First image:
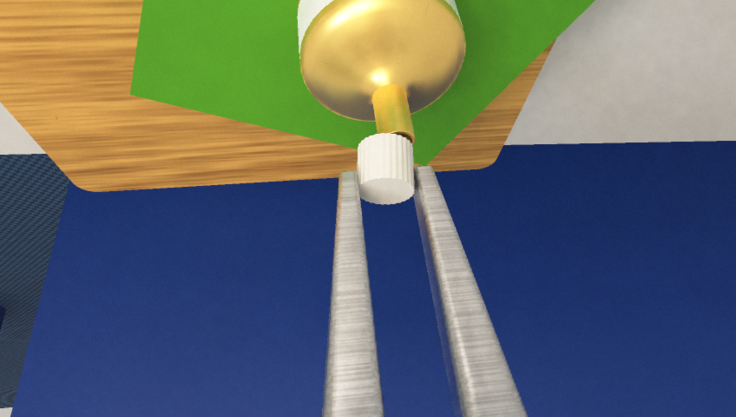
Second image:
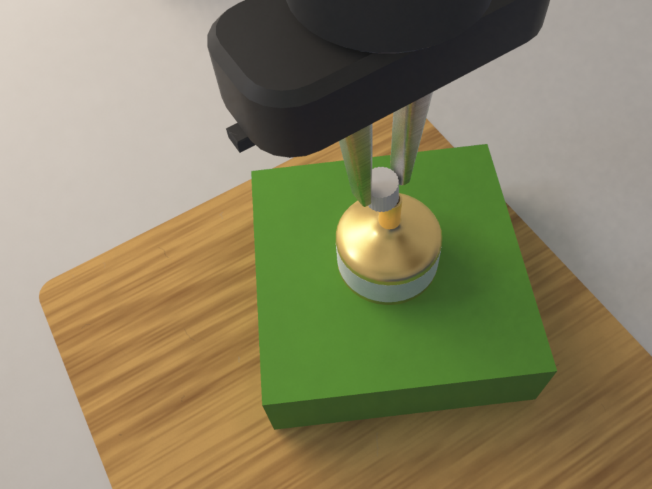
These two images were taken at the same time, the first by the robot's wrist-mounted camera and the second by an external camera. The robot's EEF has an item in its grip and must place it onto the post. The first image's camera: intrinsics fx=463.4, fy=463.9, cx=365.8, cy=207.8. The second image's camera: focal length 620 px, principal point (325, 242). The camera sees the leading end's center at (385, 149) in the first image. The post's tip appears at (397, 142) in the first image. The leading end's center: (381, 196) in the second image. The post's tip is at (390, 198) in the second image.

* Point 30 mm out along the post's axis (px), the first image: (411, 224)
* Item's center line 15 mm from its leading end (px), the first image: (385, 191)
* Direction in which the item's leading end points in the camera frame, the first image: [0.01, -0.90, 0.44]
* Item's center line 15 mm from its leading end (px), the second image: (380, 182)
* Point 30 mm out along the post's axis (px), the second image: (392, 162)
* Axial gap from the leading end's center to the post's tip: 3.3 mm
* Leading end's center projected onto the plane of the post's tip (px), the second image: (381, 200)
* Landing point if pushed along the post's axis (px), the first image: (383, 140)
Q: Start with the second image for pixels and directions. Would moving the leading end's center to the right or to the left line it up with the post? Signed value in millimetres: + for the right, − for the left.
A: 4.6
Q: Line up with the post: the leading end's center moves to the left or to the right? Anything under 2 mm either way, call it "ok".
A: Right
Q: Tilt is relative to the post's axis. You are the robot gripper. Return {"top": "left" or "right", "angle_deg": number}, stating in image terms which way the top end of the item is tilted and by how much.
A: {"top": "left", "angle_deg": 3}
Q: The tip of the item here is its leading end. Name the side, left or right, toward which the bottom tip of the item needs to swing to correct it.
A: left
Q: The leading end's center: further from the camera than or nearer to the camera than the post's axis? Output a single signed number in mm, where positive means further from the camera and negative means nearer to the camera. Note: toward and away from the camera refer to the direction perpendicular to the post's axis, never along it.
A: -1.4
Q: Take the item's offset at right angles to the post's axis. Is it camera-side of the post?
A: Yes.
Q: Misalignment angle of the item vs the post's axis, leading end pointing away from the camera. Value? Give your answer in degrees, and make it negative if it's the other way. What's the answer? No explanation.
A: 7
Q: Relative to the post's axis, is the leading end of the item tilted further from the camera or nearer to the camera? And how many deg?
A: Further, 7°
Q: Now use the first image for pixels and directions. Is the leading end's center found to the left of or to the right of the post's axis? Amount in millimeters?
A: Left, 4.1 mm
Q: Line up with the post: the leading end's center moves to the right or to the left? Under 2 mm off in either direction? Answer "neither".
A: Right
